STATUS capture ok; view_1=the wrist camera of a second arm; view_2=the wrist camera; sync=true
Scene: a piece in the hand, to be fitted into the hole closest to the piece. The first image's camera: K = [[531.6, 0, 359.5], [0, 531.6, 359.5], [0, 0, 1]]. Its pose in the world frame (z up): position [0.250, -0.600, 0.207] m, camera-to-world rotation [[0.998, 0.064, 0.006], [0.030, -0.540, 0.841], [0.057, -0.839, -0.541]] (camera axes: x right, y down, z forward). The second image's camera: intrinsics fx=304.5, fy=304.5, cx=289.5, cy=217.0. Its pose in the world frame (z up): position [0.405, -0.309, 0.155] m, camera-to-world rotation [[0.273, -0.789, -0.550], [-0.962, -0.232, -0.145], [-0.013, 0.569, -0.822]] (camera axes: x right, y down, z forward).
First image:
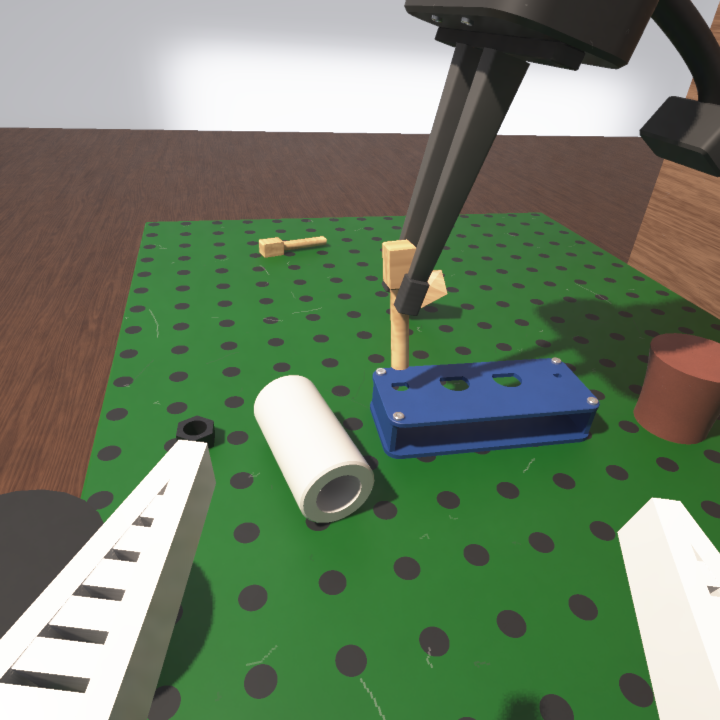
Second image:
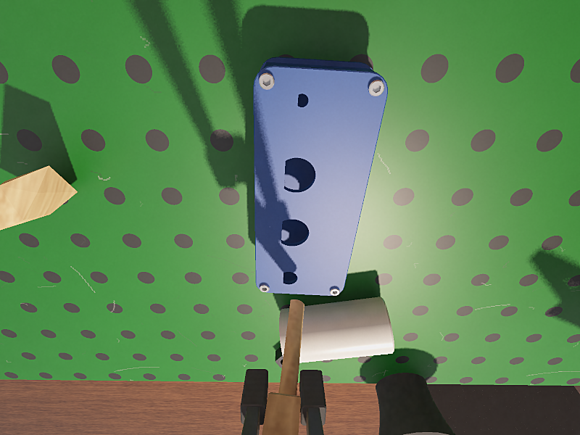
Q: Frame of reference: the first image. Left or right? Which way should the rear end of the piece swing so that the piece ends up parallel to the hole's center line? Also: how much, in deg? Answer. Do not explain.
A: right, 6°
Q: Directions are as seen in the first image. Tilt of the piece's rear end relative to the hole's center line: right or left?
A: left
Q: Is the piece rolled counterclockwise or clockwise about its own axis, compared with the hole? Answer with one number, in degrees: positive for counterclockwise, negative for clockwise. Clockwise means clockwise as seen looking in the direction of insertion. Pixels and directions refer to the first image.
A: 2
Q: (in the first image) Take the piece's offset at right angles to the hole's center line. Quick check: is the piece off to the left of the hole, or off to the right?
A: It's off to the left.
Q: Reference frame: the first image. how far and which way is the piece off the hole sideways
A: 1.3 mm left
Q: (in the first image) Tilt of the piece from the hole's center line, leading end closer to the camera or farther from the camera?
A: closer
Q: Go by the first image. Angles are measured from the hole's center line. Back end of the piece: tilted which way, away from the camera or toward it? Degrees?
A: Away from the camera, 4°
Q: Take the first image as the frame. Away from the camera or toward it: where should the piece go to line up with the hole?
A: Away from it
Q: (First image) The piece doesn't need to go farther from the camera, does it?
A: Yes, it does.
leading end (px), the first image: (400, 366)
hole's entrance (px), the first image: (400, 385)
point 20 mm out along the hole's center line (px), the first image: (403, 357)
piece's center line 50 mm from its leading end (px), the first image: (399, 282)
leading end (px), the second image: (295, 304)
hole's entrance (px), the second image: (288, 278)
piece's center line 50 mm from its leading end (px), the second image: (284, 402)
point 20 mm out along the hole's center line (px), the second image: (288, 305)
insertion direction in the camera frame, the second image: [0.01, -0.57, 0.82]
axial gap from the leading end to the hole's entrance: 16.9 mm
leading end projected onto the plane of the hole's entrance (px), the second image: (295, 281)
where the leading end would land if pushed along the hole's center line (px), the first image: (397, 390)
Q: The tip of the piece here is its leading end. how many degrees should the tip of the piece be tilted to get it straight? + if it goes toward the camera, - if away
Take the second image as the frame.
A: -5°
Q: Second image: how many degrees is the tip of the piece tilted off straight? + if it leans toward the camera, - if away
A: +5°
